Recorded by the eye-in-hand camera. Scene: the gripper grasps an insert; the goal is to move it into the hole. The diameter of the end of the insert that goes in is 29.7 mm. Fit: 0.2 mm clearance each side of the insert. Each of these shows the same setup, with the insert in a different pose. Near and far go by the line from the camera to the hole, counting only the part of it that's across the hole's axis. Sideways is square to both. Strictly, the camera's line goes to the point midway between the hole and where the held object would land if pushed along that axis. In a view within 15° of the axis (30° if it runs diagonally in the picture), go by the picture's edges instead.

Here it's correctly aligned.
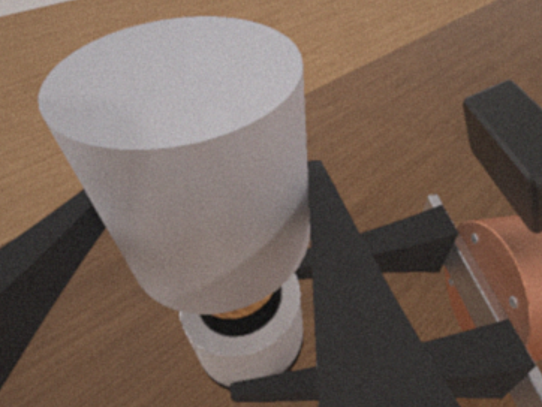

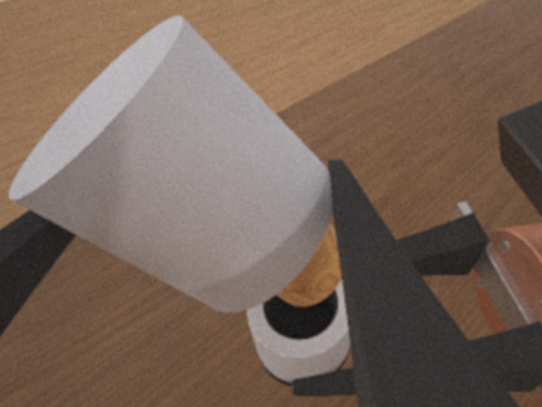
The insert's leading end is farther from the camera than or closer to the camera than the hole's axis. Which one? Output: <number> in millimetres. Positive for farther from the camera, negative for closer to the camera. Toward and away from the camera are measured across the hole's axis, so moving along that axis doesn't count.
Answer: -5.1
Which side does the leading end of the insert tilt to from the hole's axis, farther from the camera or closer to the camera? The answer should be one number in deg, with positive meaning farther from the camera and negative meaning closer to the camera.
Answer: -4
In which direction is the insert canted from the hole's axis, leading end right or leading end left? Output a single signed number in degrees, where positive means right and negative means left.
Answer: 34
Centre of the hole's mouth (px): [300, 302]
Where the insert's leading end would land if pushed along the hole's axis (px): [315, 312]
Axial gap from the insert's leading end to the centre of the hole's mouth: 35.4 mm

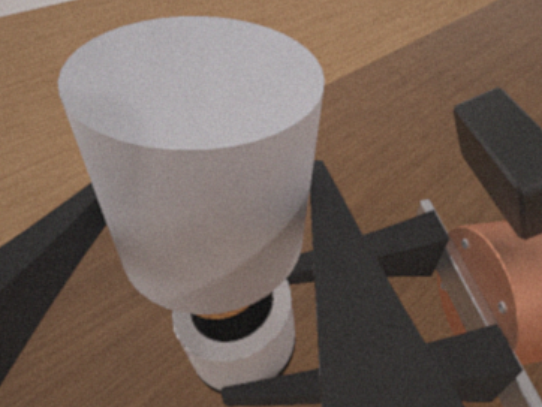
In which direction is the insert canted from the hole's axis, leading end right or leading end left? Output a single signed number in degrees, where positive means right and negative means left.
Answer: -7
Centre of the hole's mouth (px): [232, 301]
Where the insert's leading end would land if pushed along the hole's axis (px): [226, 302]
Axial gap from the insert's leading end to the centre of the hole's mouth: 14.4 mm
